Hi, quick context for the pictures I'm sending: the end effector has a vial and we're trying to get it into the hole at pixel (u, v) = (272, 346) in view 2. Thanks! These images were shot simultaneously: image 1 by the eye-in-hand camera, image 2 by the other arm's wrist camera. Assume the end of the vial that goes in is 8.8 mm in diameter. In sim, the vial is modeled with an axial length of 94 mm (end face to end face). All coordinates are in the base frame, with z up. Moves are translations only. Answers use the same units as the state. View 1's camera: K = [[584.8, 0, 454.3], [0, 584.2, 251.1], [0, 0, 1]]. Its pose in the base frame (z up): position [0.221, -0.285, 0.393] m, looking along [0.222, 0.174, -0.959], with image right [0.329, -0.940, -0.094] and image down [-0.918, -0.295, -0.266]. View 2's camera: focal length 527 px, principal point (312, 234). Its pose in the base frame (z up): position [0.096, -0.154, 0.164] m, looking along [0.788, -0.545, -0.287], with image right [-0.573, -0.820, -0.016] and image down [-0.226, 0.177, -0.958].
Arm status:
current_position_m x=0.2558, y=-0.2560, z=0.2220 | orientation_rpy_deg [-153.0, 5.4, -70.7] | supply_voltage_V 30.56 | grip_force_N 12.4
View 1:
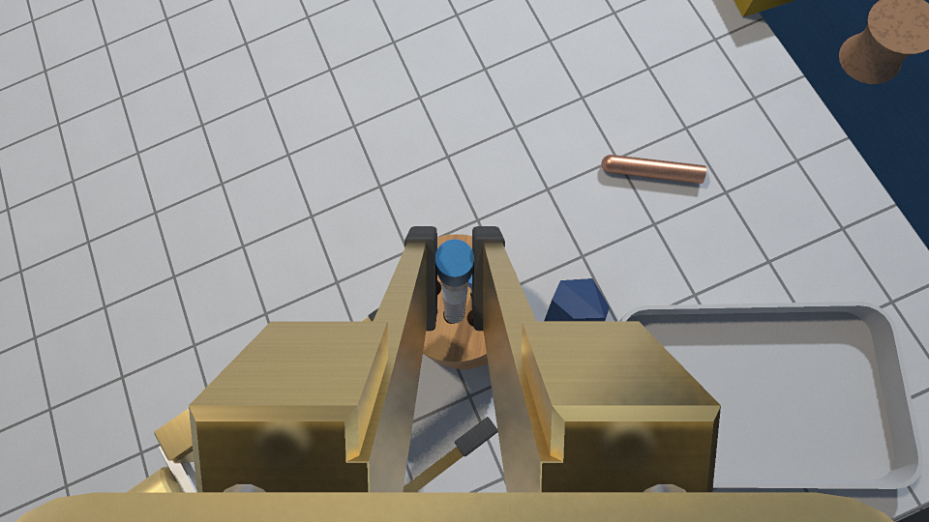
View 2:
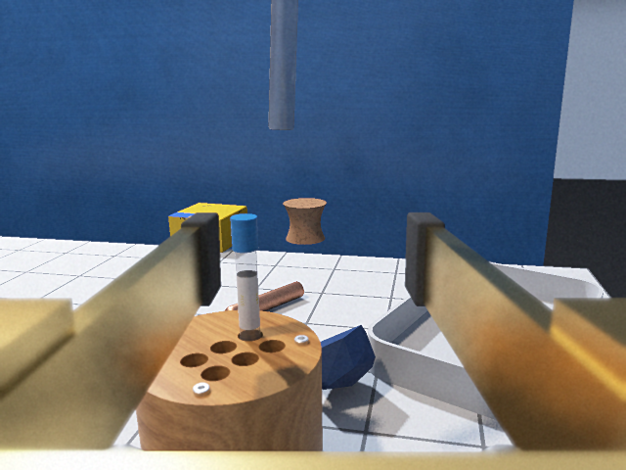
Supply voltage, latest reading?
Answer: 30.56 V
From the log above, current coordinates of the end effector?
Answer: x=0.2558, y=-0.2560, z=0.2220
